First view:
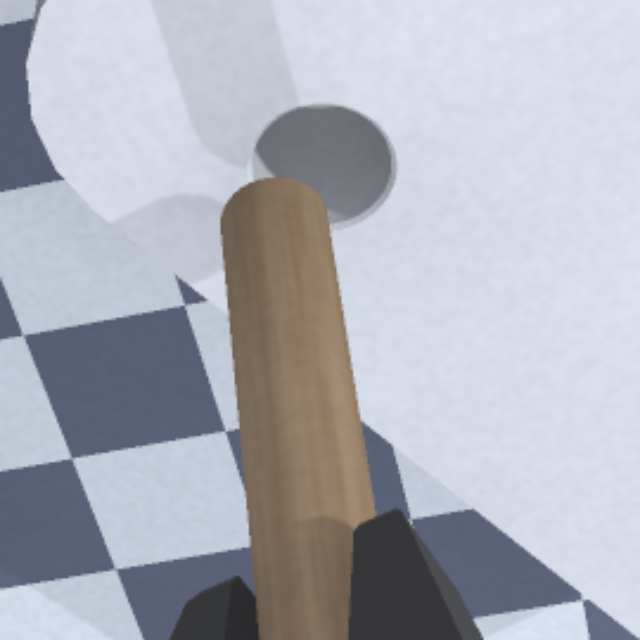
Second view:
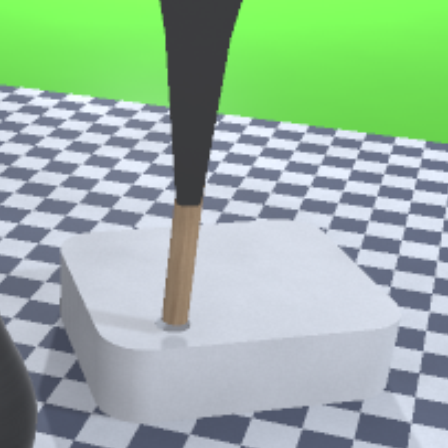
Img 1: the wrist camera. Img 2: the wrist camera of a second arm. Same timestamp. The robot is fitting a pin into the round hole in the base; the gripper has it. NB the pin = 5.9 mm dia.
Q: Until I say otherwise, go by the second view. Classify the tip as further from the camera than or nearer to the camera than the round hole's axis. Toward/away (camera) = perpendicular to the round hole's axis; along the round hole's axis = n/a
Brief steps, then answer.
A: The second view: tip at (174, 319), round hole at (172, 323)
The first view: tip at (274, 222), round hole at (321, 168)
Let g be the gap along the axis, d the offset away from the second view's camera, and s the offset to the right in the second view
s ≈ 0.3 mm
In the second view it looks 0.9 mm out along the axis: 0.88 g + 0.48 d = 0.9
In the first view it looks -2.7 mm across the axis (right is positive): 0.91 d + 0.41 s = -2.7
Solving: g = 2.7 mm, d = -3.1 mm
=> nearer
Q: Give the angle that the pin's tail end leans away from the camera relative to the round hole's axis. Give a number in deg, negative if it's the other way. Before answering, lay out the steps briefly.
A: If it were straight, the pin would be seen about 62° from end-on
It's seen about 65° from end-on
Its tail end leans 65 - 62 = 3° further from the camera, so its tip points nearer to the camera
=> 3
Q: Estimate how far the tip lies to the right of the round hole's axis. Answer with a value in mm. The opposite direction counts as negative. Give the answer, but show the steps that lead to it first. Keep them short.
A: Tip at (174, 319), round hole at (172, 323)
Gap along the axis ≈ 2.7 mm
Pushed straight in, it lands at (173, 330)
Its miss has a component of 1.5 px to the right
Scale that way ≈ 4.39 px/mm
Offset = 1.5 / 4.39 = 0.3 mm
=> 0.3
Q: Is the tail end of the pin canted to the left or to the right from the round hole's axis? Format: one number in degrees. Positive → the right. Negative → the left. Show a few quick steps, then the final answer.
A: Tip at (174, 319)
20 mm back along its center line: (184, 235)
If it were straight, that would be at (181, 237)
The difference has a component of 3.5 px to the right
At about 4.67 px/mm, that's 3.5 / 4.67 = 0.7 mm
Its tail end leans asin(0.7 / 20) = 2° that way, so its tip points to the left
=> 2
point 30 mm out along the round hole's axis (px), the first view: (334, 538)
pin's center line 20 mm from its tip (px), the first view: (304, 462)
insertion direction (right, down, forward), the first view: [-0.02, -0.68, 0.73]
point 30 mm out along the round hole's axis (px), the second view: (182, 199)
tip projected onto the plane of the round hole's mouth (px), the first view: (274, 195)
